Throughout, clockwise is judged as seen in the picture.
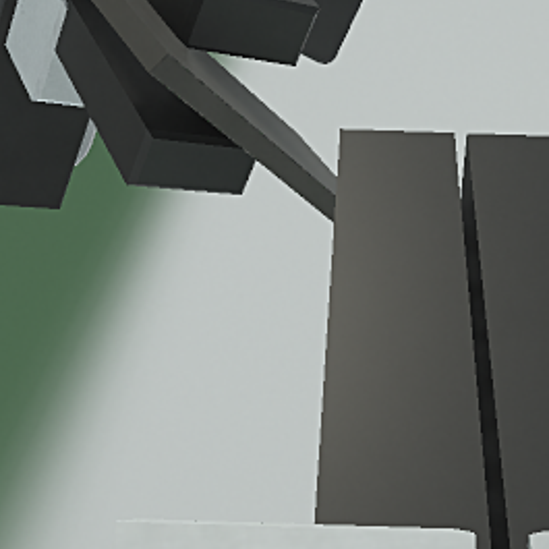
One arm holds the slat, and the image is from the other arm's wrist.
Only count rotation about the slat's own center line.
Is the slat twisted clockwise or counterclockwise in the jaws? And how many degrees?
Clockwise, 29°

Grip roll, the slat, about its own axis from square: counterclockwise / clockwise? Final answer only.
Clockwise
